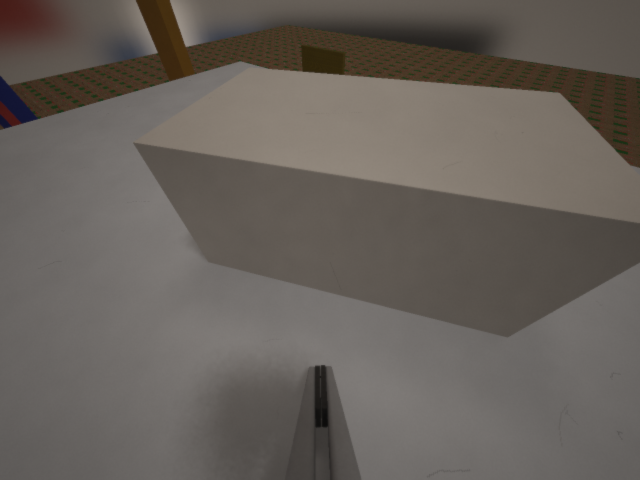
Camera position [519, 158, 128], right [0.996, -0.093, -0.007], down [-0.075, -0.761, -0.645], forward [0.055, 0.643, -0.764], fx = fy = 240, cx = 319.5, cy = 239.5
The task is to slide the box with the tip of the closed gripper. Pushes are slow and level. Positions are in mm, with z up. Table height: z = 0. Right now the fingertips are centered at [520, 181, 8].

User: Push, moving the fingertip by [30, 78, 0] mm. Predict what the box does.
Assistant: It slides along with almost no turn.

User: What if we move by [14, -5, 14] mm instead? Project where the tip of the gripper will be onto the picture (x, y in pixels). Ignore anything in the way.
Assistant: [357, 375]

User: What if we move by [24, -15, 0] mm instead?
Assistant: [383, 409]
